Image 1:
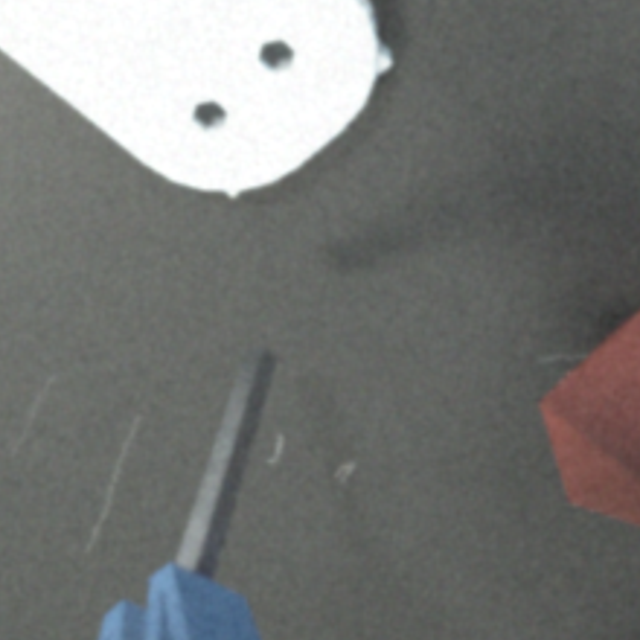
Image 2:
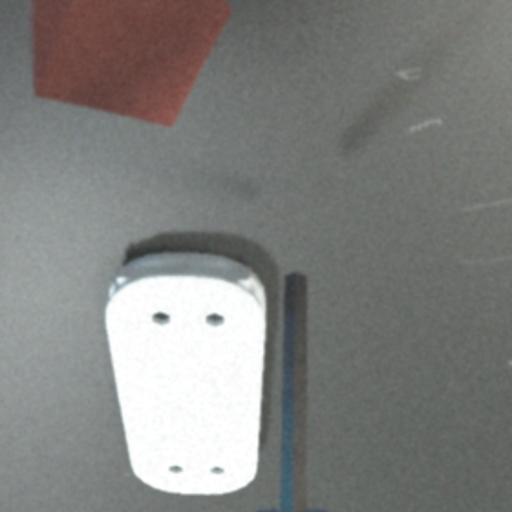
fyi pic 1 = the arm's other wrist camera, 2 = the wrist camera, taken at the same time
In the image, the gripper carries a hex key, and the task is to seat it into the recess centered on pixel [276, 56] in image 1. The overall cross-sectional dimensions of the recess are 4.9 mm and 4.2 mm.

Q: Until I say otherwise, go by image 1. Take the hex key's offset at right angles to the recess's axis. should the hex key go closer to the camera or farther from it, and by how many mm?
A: closer to the camera, 35.2 mm
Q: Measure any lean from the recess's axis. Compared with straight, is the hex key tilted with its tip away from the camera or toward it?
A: It's tilted with its tip away from the camera.
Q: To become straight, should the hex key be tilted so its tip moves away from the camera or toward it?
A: It should be tilted so its tip moves toward the camera.
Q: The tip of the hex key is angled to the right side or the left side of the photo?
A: It is angled to the right side.
